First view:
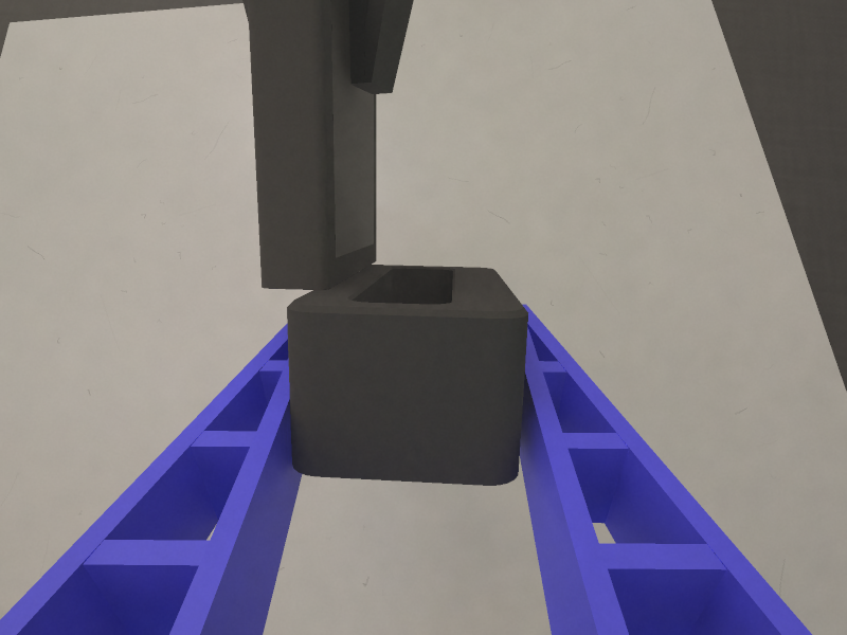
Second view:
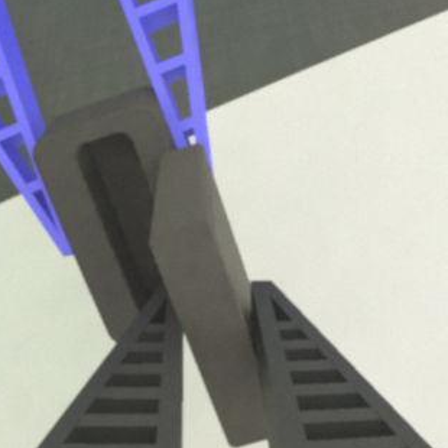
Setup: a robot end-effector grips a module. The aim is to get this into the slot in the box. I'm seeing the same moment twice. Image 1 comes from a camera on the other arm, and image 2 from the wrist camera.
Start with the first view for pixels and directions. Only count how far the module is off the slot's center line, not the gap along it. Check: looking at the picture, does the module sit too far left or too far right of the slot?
Too far left

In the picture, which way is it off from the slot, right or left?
left

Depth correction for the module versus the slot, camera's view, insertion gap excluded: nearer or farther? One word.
nearer

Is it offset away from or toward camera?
Away
